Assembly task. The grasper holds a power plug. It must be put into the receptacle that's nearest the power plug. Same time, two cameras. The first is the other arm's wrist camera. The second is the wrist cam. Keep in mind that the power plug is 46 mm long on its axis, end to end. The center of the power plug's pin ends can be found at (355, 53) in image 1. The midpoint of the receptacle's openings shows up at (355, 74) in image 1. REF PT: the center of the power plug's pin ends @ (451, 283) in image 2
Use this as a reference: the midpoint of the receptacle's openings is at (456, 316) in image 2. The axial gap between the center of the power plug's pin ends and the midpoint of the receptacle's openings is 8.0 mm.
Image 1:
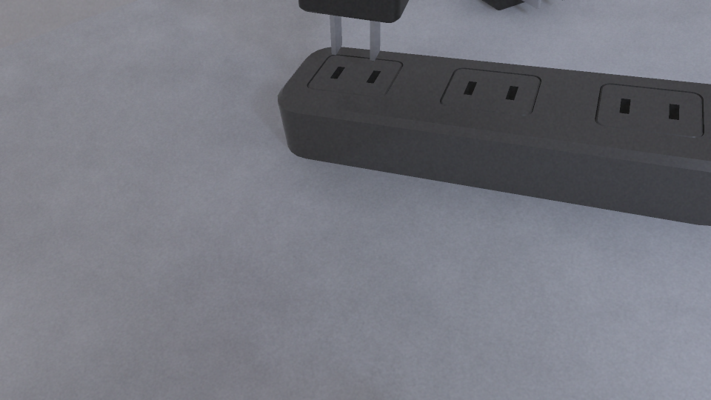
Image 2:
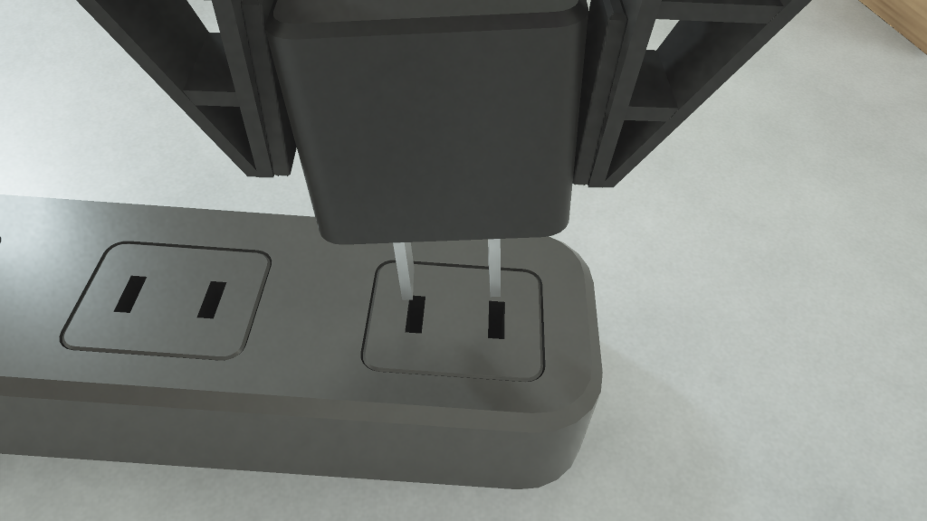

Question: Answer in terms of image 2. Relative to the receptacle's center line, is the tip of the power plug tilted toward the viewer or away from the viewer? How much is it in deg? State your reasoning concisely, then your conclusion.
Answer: If it were straight, the power plug would be seen about 40° from end-on
It's seen about 42° from end-on
Its upper end leans 42 - 40 = 2° away from the viewer, so its tip points toward the viewer
Final answer: 2 degrees toward
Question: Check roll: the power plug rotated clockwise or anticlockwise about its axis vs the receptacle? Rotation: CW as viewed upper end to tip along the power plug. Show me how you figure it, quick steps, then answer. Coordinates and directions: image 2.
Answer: Across its tip, its midline runs from (403, 285) to (499, 281)
Matched to the receptacle, that would run from (403, 283) to (499, 284)
So it's rolled about 4° anticlockwise
Final answer: anticlockwise
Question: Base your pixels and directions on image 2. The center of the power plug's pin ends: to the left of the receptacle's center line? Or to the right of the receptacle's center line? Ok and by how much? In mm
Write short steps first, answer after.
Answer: Tip at (451, 283), receptacle at (456, 316)
Gap along the axis ≈ 8.0 mm
Pushed straight in, it lands at (449, 316)
Its miss has a component of 6.5 px to the left
Scale that way ≈ 6.41 px/mm
Offset = 6.5 / 6.41 = 1.0 mm
Final answer: 1.0 mm left
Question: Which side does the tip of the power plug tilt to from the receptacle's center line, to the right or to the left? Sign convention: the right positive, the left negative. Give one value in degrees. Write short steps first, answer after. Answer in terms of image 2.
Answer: Tip at (451, 283)
30 mm back along its center line: (437, 113)
If it were straight, that would be at (461, 116)
The difference has a component of 24.2 px to the left
At about 8.59 px/mm, that's 24.2 / 8.59 = 2.8 mm
Its upper end leans asin(2.8 / 30) = 5° that way, so its tip points to the right
Final answer: 5
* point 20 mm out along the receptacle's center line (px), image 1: (348, 18)
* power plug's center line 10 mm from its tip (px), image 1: (355, 25)
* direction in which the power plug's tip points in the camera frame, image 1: [0.02, 0.70, 0.72]
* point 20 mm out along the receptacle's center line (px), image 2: (462, 226)
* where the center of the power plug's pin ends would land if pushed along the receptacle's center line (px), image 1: (358, 74)
